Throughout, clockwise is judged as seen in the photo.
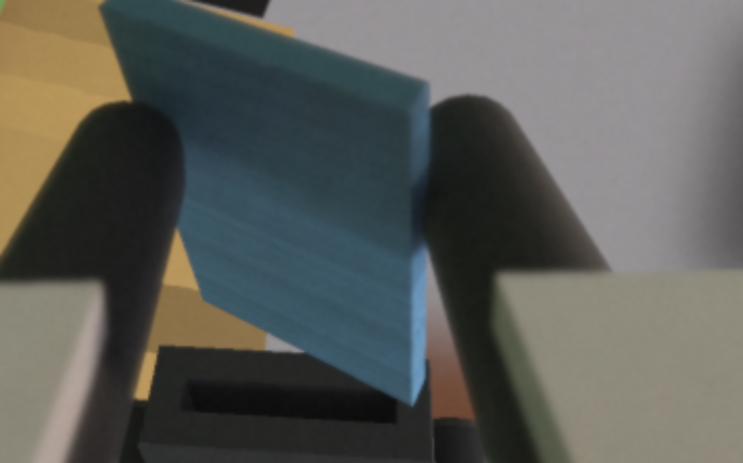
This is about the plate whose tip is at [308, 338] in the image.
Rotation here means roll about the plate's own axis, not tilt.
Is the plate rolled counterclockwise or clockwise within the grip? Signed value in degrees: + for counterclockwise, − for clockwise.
-30

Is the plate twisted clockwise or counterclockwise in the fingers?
Clockwise
